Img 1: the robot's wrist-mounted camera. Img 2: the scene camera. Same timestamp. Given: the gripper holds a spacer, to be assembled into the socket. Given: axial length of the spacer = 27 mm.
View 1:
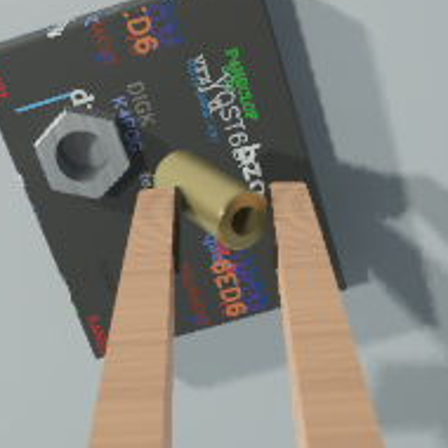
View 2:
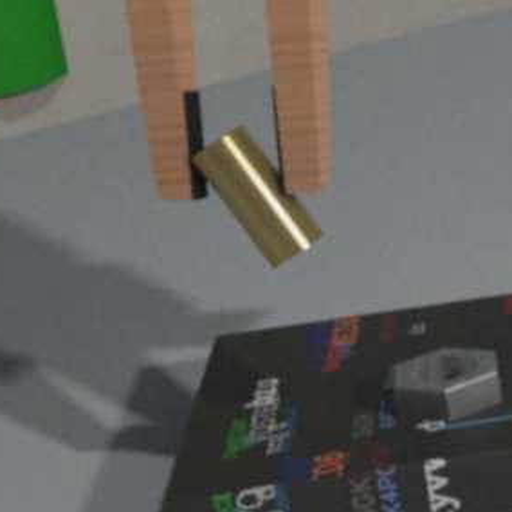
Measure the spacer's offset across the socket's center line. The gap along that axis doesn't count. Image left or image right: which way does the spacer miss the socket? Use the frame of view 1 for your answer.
Image right
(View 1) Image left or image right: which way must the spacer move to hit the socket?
Image left
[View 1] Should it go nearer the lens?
No
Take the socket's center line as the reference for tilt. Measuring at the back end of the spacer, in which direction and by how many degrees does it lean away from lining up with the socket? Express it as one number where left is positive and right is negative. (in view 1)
-28.5°
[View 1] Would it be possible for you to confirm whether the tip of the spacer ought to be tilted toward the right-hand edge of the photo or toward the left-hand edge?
It ought to be tilted toward the right-hand edge.
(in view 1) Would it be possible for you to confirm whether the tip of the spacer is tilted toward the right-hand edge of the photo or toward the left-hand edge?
It is tilted toward the left-hand edge.
